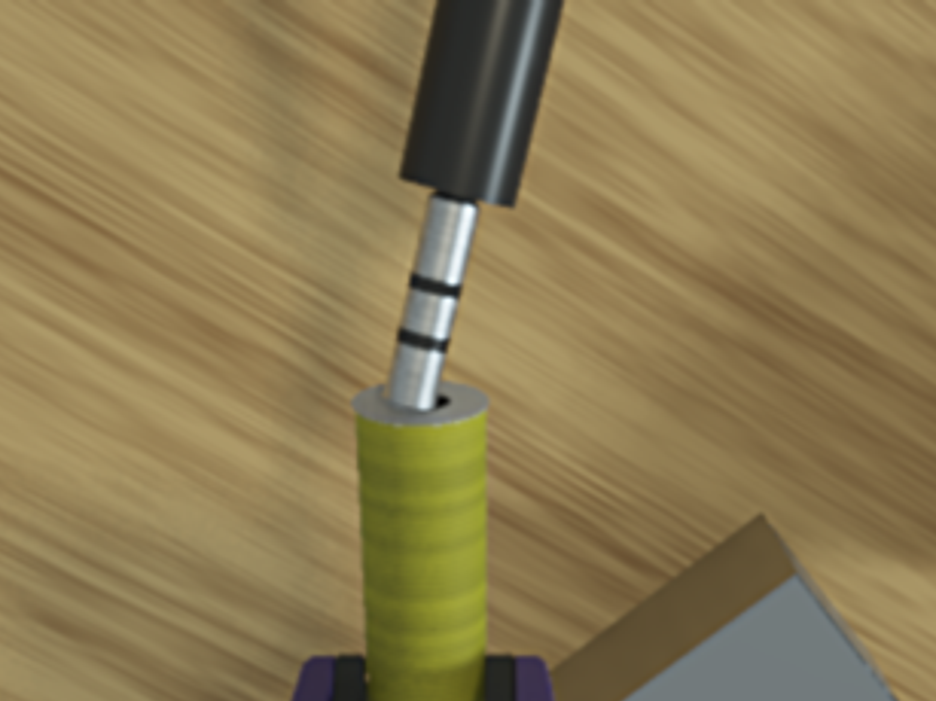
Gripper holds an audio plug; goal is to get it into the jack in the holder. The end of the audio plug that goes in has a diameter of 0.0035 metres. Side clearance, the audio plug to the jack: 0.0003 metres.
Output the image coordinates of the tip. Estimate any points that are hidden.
[407, 408]

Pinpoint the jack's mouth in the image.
[420, 402]

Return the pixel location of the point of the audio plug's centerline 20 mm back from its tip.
[478, 95]

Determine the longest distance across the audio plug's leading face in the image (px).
37 px

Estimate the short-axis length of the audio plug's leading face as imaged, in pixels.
6 px

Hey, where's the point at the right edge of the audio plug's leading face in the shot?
[424, 413]

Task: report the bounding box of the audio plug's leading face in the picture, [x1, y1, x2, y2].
[389, 403, 424, 414]

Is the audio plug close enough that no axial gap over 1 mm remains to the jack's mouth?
yes

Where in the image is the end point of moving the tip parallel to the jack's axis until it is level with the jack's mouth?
[407, 415]

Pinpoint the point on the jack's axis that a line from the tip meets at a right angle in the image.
[420, 395]

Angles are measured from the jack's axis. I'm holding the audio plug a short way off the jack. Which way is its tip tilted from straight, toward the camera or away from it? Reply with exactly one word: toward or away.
toward

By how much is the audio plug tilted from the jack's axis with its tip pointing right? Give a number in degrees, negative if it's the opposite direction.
-14.5

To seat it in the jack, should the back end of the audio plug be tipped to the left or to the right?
left

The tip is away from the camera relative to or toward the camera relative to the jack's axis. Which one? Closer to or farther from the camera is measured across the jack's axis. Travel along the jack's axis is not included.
toward

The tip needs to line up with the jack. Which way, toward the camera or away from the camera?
away
